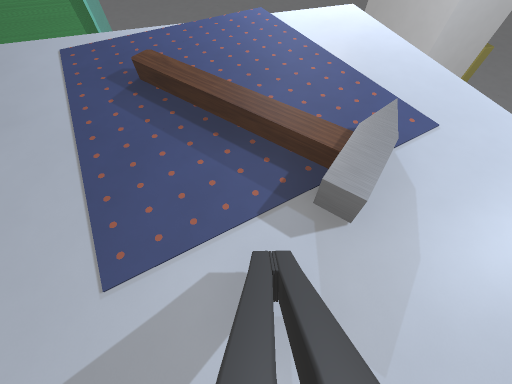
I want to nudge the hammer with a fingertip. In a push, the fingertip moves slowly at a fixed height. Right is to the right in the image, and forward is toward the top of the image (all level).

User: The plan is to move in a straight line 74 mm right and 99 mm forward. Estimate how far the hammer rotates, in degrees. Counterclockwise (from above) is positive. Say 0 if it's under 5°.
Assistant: 25

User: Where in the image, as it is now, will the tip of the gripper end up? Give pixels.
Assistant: [357, 143]
